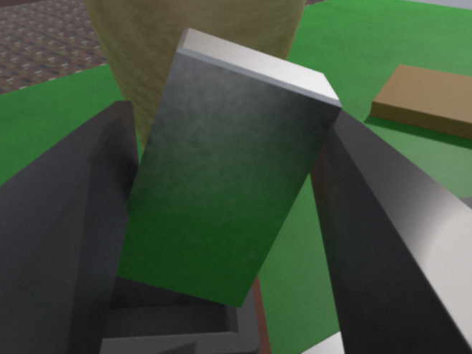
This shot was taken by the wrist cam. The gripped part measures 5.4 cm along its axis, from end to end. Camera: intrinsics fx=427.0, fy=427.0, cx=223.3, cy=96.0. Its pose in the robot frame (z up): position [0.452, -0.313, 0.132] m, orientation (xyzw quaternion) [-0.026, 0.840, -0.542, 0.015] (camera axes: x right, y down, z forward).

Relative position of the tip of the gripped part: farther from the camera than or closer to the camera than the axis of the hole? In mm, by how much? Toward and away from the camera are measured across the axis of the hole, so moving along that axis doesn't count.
6.5 mm closer
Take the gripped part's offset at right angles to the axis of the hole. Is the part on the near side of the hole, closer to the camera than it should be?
Yes
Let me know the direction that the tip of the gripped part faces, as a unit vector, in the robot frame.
[0.33, 0.04, -0.94]
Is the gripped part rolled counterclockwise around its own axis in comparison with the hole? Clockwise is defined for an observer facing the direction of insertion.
no
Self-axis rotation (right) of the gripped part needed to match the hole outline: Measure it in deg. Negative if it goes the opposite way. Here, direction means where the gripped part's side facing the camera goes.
4
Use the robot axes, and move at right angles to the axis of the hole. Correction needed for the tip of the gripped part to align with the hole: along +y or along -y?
-y
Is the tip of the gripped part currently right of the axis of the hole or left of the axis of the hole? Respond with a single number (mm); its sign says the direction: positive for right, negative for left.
4.6
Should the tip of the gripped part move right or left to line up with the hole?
left
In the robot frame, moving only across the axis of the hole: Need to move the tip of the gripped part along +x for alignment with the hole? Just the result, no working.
yes
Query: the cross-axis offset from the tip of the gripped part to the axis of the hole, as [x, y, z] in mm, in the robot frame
[6.0, -5.3, 0.0]
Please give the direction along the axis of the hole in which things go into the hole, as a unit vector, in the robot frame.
[0.00, 0.00, -1.00]
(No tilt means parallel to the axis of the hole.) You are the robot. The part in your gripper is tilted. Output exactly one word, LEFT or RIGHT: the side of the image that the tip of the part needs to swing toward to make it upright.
RIGHT
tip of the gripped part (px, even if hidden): (176, 267)
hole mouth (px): (159, 295)
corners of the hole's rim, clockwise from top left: (98, 269), (224, 263), (229, 326), (81, 334)
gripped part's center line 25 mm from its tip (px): (210, 183)
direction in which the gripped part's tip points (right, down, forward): [-0.33, 0.87, 0.37]
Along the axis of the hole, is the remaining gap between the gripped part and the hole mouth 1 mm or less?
no
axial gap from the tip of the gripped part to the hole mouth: 15.9 mm
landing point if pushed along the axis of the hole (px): (179, 314)
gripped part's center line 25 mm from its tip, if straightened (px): (171, 178)
